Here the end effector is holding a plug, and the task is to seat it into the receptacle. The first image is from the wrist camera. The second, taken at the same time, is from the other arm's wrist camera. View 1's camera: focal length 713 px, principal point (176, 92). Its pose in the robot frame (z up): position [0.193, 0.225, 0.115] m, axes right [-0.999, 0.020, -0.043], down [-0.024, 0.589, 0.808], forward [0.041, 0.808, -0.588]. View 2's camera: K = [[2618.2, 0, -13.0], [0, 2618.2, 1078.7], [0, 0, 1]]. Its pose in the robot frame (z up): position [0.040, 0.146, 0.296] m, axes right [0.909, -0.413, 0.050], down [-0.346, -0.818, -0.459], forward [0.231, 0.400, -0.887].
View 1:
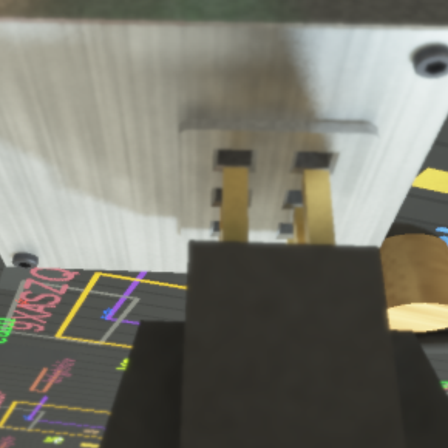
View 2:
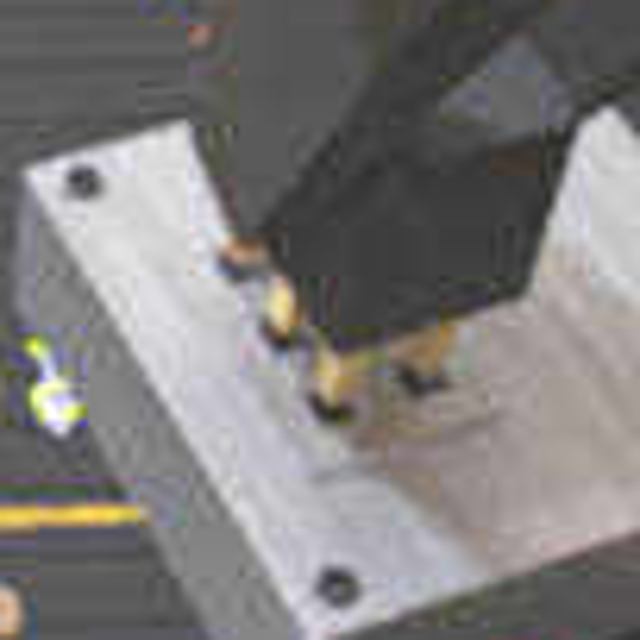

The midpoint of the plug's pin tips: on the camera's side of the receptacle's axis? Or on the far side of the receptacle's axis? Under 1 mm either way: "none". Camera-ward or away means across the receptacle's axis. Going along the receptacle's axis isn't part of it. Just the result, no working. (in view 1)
none
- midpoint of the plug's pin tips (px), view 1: (268, 211)
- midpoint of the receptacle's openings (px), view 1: (267, 199)
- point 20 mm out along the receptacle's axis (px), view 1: (271, 319)
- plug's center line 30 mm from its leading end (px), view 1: (274, 406)
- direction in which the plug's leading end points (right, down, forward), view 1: [0.05, -0.81, 0.59]
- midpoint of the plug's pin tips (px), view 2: (333, 304)
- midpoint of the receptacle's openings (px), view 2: (330, 317)
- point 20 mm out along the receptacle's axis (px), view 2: (359, 192)
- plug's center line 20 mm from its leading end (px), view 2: (363, 177)
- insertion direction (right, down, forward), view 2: [-0.05, 0.46, 0.89]
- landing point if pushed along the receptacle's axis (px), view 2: (330, 317)
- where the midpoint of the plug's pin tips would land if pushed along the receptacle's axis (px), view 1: (267, 199)
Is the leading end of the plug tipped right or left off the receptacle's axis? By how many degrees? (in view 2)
0 deg
